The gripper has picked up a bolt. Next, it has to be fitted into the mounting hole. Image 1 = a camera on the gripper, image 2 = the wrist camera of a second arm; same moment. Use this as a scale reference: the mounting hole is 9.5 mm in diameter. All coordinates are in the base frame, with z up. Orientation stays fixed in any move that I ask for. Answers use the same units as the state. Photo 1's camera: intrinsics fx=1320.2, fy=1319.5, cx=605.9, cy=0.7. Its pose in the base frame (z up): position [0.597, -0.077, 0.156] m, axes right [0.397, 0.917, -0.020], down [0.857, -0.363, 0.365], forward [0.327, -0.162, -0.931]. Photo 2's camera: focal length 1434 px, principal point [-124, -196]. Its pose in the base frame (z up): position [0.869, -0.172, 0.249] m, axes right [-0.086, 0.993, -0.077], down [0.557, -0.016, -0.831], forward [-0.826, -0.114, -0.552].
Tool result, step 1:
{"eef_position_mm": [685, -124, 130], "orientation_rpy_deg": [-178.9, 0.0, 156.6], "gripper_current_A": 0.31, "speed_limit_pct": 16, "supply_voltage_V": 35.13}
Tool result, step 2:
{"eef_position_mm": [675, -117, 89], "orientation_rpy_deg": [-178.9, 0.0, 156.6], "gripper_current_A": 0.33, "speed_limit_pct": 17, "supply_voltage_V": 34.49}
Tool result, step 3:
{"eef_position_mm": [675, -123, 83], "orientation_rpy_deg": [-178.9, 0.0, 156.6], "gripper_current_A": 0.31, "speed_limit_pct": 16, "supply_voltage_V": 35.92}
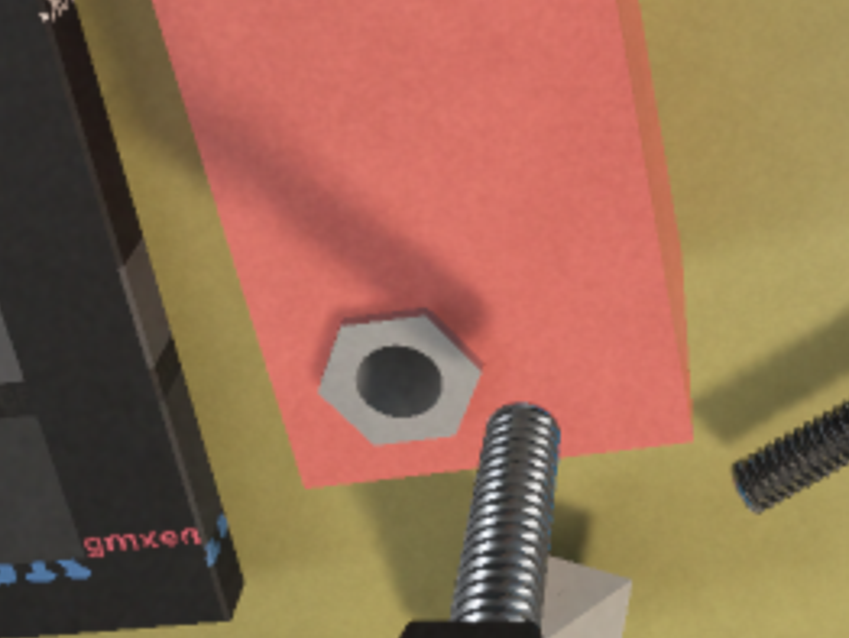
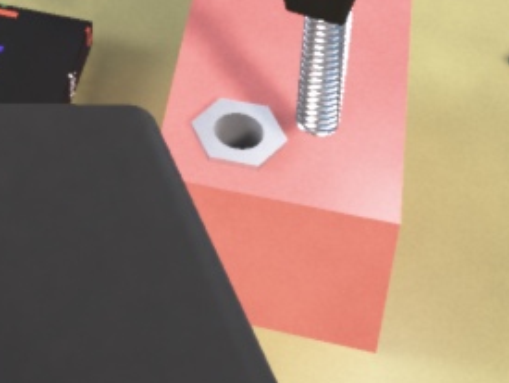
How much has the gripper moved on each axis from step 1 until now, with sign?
[-10, 1, -47]
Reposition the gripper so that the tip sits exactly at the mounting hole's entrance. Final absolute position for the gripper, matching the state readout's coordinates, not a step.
[670, -136, 75]
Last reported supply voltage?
35.92 V
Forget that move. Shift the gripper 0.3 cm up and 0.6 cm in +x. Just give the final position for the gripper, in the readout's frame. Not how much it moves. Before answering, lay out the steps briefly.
Now at [675, -123, 83]
Move by [6, 0, 3]
x: 675 + 6 = 681
y: -123 + 0 = -123
z: 83 + 3 = 86
Answer: [681, -123, 86]
